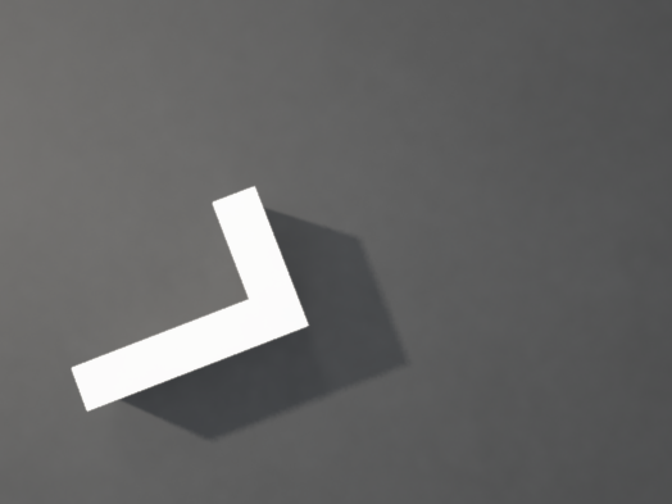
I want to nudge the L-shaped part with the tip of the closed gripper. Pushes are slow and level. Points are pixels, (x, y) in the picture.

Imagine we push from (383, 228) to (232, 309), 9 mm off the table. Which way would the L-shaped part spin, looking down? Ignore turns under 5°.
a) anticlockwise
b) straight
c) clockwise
b

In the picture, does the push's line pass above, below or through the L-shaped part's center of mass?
Through it

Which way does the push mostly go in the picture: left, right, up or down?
left
